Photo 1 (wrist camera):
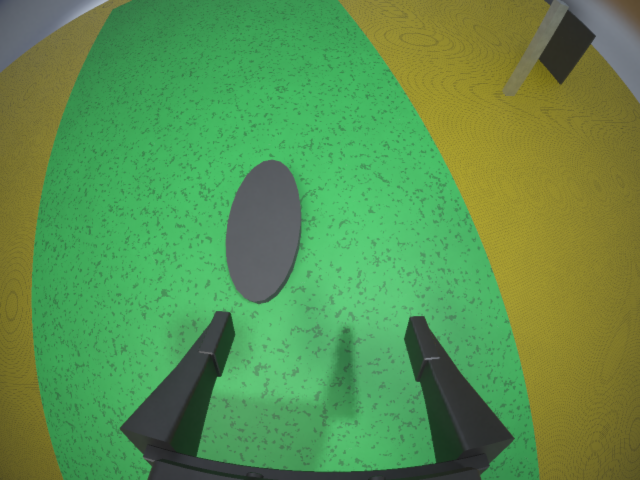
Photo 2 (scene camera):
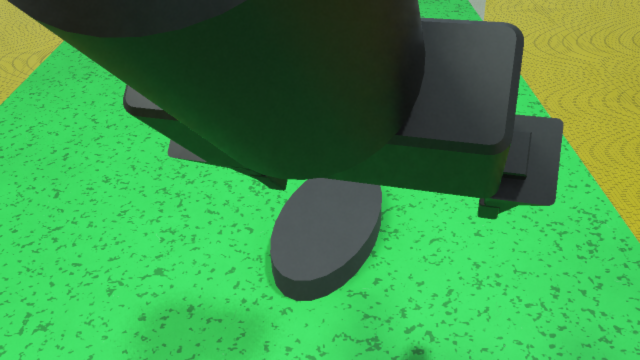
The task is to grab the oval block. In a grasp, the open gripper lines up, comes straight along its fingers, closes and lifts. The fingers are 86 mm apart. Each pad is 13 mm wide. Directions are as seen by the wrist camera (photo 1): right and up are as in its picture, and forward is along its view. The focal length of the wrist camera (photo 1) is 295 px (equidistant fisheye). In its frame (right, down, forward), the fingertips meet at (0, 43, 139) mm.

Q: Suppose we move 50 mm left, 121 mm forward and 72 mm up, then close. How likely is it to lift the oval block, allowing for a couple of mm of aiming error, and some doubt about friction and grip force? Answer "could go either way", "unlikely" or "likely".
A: likely

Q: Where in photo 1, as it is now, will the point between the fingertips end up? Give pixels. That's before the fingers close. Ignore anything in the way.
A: (263, 207)

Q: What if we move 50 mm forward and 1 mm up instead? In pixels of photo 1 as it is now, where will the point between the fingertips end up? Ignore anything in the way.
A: (319, 304)

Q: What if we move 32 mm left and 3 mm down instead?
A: (254, 332)

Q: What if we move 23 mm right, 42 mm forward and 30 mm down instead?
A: (355, 353)

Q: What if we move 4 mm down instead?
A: (319, 336)
